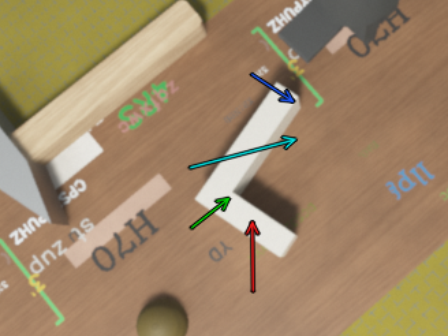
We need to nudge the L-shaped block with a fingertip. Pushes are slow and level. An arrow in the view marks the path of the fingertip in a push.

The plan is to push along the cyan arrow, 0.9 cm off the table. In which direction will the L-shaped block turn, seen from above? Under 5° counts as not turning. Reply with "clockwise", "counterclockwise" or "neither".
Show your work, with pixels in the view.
The push goes from (190, 167) to (294, 139).
In the view, it goes mostly right.
The center of mass is at (253, 176).
The push's line passes above the center of mass.
Pushing right, above the center of mass, turns it clockwise.
Answer: clockwise
